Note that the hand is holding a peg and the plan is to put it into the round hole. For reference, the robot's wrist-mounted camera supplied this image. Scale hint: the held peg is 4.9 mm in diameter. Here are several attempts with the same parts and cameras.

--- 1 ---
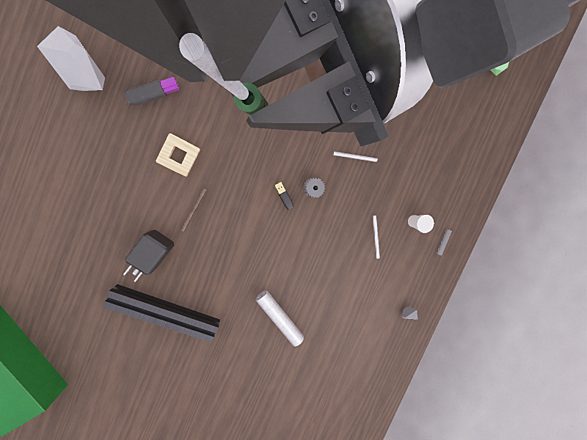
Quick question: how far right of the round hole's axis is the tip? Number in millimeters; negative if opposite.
-0.1

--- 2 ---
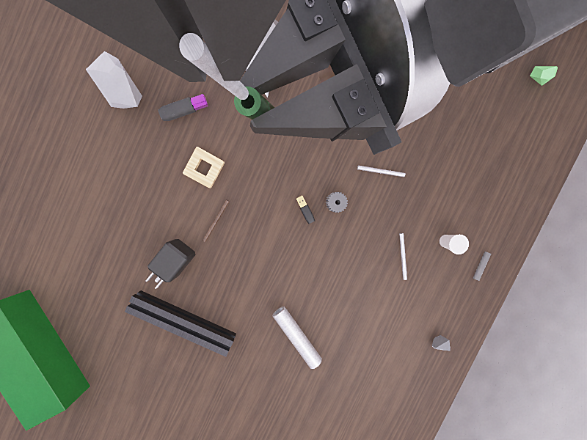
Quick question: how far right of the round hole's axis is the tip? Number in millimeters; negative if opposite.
0.7
